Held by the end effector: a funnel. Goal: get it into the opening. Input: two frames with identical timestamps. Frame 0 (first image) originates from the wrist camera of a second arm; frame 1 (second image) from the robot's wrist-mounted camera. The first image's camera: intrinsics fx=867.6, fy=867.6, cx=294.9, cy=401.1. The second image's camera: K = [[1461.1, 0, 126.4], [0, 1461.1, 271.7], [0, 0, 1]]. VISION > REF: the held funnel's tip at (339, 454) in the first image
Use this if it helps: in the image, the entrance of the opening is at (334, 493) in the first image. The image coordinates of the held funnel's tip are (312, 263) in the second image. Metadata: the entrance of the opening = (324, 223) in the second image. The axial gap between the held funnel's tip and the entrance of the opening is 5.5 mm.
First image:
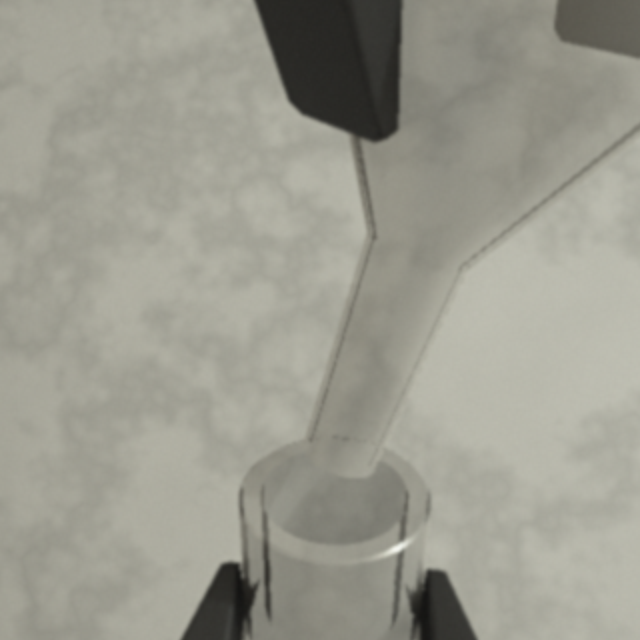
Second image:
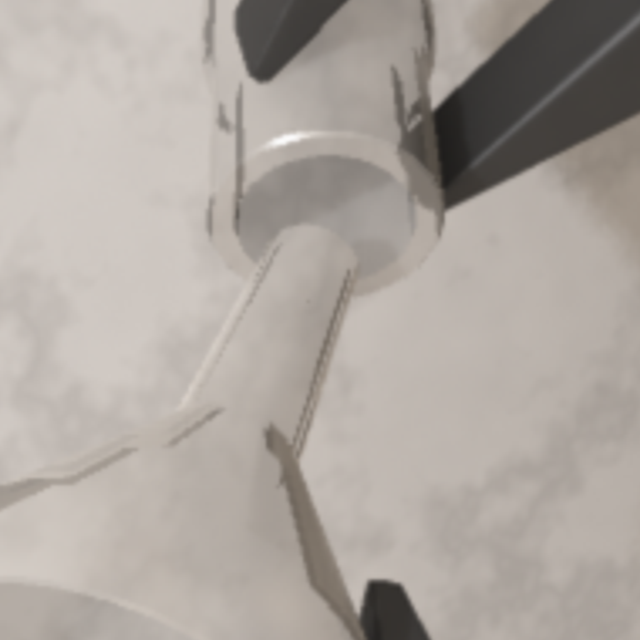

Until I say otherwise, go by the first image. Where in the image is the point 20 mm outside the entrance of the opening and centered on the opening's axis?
(337, 371)

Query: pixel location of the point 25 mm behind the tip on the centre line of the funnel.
(402, 290)

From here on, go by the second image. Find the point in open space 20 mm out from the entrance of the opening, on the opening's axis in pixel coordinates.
(330, 357)

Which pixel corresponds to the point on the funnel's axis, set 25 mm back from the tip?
(247, 413)

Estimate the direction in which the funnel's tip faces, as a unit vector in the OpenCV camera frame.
[0.35, -0.60, 0.72]

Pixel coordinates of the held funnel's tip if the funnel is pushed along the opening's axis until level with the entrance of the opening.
(311, 228)

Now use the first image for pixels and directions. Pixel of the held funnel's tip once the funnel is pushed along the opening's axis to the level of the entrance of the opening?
(338, 485)

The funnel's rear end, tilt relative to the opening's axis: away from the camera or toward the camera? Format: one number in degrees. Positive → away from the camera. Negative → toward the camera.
6.4

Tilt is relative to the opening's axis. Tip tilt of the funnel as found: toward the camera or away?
As found, the tip is tilted 6.4° toward the camera.

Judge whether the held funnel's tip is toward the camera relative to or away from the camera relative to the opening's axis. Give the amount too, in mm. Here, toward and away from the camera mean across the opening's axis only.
1.6 mm away

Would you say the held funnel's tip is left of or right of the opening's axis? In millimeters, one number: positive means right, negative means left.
0.5

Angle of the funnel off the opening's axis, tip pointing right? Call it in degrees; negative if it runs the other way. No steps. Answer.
-16.6

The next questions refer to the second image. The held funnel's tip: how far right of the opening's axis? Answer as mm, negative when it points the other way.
-1.6

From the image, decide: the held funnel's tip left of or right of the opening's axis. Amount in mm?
1.6 mm left

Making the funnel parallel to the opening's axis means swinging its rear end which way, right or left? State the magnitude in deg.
15.7° right

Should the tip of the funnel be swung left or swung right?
It should be swung left.
